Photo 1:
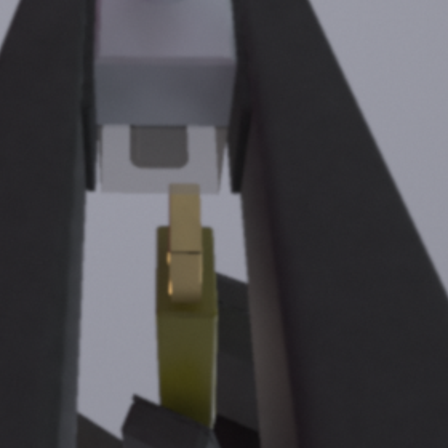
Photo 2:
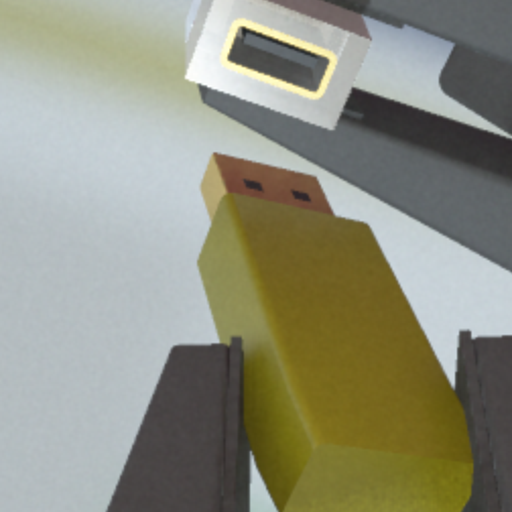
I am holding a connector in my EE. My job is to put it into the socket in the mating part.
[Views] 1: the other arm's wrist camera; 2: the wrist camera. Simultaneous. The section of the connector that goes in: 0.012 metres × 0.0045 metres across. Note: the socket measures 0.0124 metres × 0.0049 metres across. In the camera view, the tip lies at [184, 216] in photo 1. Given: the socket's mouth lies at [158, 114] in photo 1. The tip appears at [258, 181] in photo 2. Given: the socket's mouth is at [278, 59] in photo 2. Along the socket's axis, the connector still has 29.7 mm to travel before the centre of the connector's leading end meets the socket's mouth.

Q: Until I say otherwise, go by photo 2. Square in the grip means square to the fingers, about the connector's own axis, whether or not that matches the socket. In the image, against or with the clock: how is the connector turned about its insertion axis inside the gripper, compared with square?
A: with the clock

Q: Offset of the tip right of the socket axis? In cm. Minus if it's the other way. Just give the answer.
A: -0.44

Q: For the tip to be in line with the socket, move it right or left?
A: Right

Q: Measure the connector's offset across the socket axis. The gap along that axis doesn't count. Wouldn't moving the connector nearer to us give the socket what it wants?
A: Yes

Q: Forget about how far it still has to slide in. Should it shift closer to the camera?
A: Yes

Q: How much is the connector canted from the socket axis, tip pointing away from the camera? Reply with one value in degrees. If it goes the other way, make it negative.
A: -7

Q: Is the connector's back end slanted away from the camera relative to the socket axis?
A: Yes

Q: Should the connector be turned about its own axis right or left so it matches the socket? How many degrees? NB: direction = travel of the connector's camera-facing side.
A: 1° right

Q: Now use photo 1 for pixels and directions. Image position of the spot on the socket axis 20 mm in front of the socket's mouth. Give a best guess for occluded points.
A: [155, 199]

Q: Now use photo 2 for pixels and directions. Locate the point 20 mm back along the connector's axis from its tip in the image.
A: [301, 289]

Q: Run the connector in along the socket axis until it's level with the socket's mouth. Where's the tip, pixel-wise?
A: [246, 83]

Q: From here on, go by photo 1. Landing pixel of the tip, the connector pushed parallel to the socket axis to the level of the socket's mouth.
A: [194, 95]

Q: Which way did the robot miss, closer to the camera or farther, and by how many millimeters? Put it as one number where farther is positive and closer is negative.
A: +3.0 mm

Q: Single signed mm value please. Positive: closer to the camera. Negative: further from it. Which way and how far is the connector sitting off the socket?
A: -3.0

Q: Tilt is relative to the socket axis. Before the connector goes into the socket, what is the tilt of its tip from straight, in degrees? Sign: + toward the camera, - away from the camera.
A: -10°

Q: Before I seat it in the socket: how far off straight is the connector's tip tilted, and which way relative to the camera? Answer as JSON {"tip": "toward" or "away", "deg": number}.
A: {"tip": "away", "deg": 10}
